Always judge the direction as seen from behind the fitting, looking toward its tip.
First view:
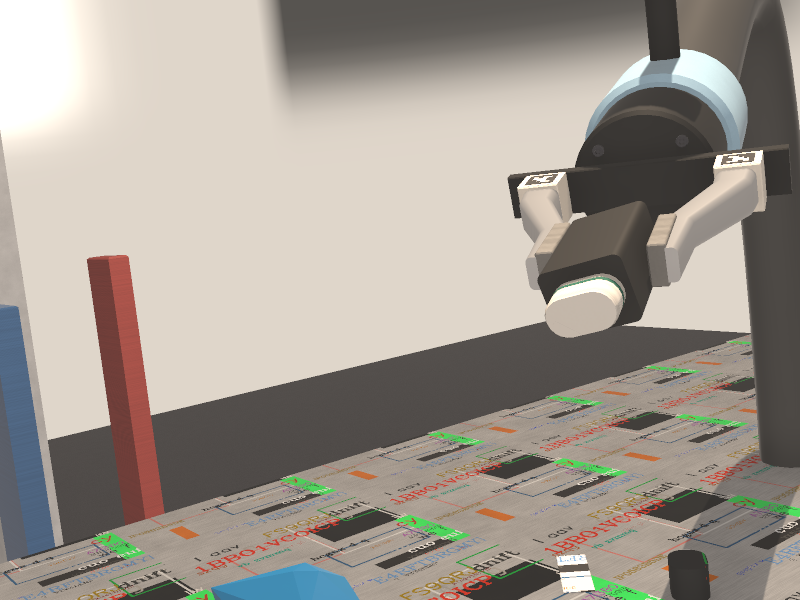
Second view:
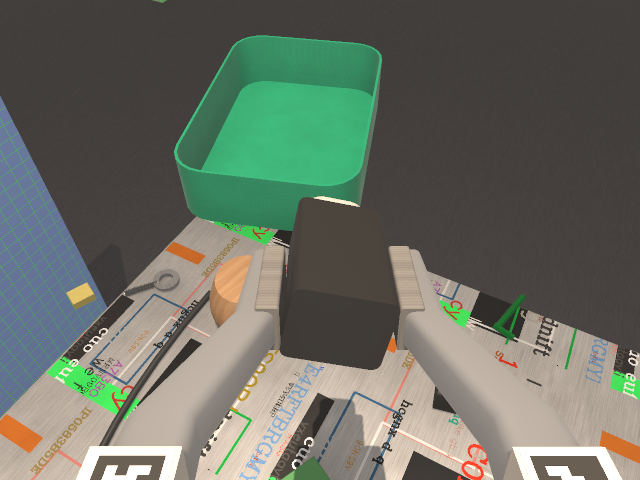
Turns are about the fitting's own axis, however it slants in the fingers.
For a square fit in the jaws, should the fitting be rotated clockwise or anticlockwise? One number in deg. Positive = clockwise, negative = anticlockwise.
-12

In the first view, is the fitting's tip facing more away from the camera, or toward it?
Toward

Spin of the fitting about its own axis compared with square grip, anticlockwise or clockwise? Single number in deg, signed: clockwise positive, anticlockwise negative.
12
